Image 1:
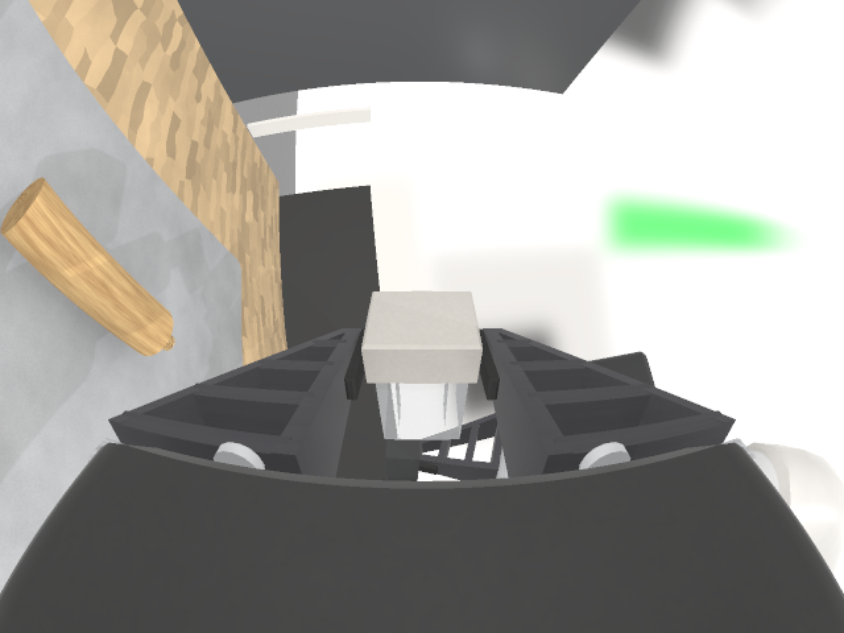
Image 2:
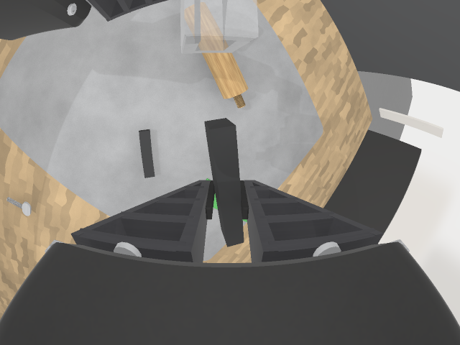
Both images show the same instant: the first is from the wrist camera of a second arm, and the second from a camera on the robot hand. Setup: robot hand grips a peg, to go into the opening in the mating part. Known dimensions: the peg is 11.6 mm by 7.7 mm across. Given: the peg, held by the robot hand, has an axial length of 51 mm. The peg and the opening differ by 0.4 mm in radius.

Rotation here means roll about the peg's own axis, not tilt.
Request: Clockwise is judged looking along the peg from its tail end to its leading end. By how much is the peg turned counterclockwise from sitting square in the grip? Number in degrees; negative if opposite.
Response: -15
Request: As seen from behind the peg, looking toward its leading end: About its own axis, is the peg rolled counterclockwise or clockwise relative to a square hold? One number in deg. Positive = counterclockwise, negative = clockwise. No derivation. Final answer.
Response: -15
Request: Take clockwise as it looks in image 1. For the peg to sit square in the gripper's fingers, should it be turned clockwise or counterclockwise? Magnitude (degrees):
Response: 15° clockwise
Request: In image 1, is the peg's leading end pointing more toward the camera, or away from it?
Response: toward
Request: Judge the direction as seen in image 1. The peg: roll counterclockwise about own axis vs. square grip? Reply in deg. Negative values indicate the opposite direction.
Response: +15
